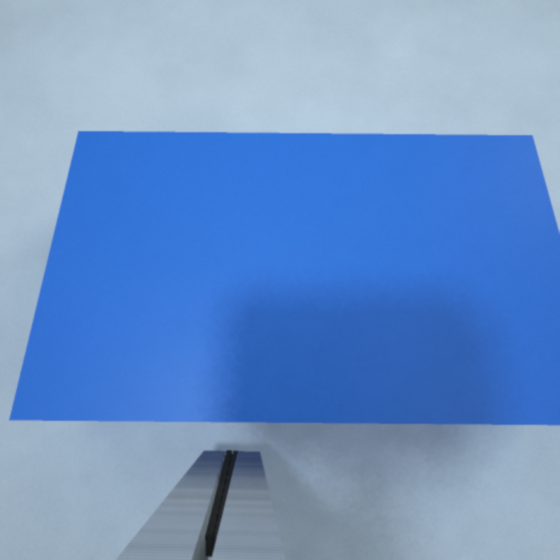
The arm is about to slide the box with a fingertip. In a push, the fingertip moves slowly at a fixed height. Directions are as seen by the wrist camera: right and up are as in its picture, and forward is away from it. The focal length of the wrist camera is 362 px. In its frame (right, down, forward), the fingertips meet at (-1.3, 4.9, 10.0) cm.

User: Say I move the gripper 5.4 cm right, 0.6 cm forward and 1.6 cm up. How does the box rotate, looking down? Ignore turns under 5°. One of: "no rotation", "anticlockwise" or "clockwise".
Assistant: anticlockwise

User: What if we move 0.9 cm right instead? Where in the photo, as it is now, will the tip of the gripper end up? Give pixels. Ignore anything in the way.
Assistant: (263, 457)

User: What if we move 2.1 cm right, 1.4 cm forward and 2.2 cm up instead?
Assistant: (304, 366)
